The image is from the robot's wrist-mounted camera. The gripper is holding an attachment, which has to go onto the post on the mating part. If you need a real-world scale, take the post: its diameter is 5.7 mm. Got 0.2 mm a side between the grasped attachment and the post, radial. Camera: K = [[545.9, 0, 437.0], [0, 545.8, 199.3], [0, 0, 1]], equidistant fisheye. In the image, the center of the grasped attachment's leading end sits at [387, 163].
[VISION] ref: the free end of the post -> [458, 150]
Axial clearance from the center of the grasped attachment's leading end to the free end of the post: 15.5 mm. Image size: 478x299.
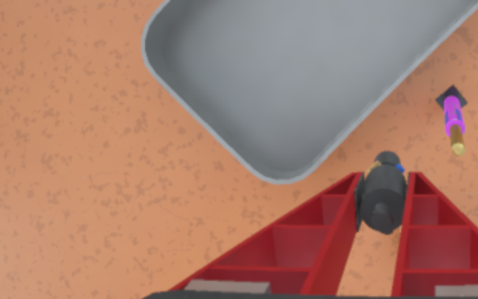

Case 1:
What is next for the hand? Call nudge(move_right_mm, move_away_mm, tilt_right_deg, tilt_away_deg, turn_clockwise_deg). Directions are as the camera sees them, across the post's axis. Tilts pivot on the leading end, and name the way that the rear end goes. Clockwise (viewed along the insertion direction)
nudge(27.2, -3.2, -4, 0, 0)

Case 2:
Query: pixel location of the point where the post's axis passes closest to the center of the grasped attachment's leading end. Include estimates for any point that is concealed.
[459, 161]

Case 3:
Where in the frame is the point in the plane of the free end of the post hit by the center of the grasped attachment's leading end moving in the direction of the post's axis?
[390, 152]

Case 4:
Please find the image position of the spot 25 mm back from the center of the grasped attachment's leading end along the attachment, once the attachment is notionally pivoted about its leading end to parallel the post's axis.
[380, 184]

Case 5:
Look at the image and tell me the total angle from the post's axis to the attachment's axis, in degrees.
3.7
